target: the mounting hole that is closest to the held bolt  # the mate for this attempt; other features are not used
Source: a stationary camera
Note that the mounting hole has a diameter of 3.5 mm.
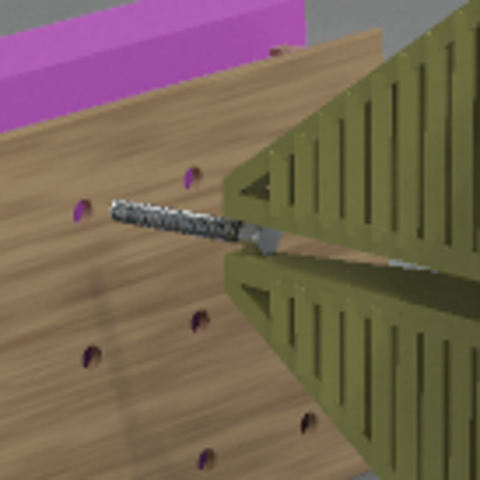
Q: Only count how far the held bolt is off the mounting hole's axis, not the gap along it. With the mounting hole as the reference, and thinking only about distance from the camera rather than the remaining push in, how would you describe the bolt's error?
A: Closer to the camera than the target

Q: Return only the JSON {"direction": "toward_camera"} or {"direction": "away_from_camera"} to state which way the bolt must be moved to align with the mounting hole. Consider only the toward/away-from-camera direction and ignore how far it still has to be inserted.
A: {"direction": "away_from_camera"}

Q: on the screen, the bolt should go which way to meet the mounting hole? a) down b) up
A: a
